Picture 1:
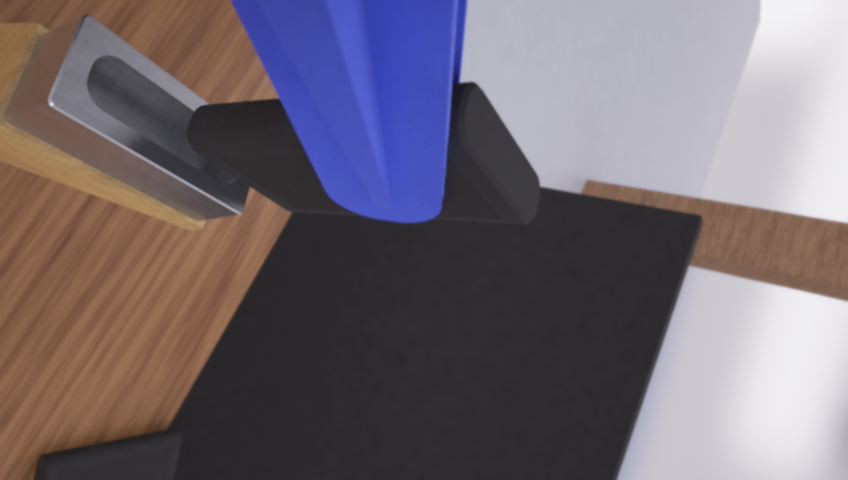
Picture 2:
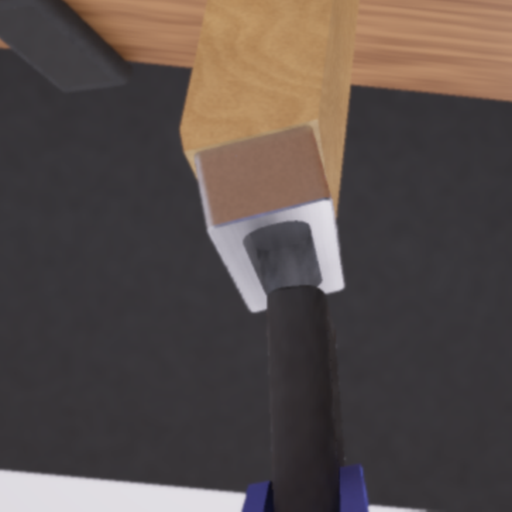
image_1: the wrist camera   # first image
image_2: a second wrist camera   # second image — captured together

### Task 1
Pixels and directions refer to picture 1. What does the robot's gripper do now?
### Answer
Swing the gripped cartridge's rear end 7.7° toward the top of the picture and 6.0° away from the viewer, pivoting on its tip. Move the gripped cartridge 11.8 mm toward the top of the picture and 14.4 mm toward the viewer. Then guide it straight in.
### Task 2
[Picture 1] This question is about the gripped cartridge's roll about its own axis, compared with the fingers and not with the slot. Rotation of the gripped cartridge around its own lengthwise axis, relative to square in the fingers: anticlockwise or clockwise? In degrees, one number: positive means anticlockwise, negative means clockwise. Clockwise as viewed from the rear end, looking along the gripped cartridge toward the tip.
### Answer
-0.3
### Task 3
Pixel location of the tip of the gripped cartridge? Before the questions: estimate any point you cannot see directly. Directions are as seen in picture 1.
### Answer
(251, 162)
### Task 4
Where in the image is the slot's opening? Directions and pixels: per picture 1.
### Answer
(174, 126)
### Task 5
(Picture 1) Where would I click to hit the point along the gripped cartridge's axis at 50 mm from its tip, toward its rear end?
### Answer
(435, 161)
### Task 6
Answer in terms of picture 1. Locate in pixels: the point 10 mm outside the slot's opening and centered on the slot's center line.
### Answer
(207, 116)
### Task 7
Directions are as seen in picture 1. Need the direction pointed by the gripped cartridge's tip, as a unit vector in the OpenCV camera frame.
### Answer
[-0.86, -0.06, 0.51]
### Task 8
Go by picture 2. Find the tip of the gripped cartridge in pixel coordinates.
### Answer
(303, 312)
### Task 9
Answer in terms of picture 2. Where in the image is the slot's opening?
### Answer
(286, 263)
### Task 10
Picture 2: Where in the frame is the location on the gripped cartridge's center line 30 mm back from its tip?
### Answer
(311, 465)
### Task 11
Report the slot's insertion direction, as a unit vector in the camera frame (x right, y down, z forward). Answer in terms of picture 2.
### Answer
[-0.26, -0.86, 0.44]
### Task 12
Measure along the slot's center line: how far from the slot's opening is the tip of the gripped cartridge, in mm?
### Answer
4.4 mm
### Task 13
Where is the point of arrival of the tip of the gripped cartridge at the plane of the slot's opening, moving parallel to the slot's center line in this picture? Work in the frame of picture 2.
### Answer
(298, 292)
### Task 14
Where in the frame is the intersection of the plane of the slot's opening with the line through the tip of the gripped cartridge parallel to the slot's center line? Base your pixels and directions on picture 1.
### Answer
(238, 165)
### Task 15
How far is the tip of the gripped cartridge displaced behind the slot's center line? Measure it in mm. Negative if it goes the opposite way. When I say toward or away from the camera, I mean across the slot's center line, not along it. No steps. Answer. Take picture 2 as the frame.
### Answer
18.6
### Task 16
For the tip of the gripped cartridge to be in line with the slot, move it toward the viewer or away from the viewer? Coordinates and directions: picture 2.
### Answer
toward
